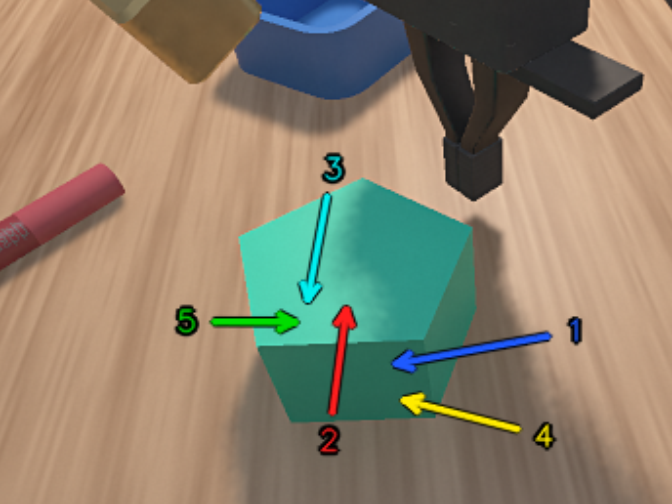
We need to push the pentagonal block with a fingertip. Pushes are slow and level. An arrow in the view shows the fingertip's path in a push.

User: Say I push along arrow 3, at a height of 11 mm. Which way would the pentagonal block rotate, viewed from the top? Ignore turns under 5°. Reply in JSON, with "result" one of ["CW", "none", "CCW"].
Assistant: {"result": "CCW"}
